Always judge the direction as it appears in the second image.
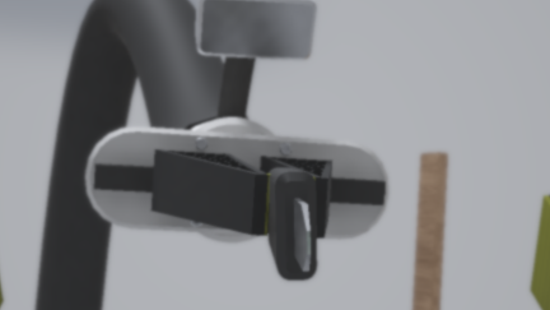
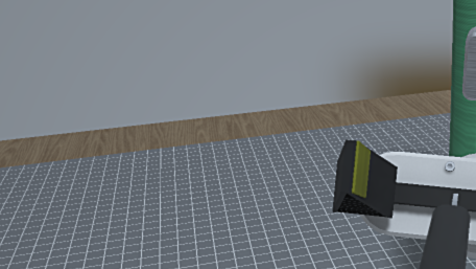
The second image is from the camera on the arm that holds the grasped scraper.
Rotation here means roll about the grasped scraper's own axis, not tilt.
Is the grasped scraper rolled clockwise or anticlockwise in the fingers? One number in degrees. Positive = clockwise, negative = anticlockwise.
5

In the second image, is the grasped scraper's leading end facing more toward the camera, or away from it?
Away
